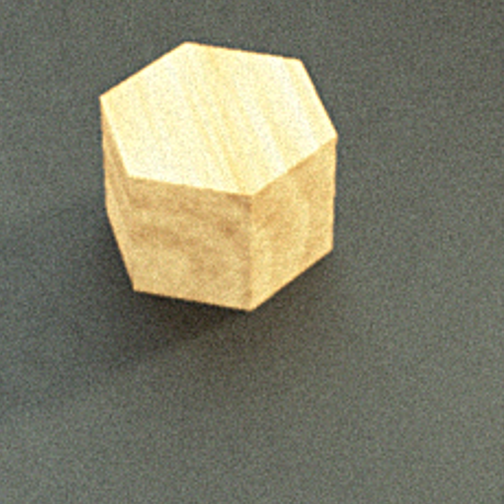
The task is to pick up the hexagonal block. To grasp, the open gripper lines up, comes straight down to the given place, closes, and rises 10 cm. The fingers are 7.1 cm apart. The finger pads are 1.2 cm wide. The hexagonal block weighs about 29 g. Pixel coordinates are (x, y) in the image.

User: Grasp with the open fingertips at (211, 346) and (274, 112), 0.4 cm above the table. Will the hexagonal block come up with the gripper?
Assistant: Yes
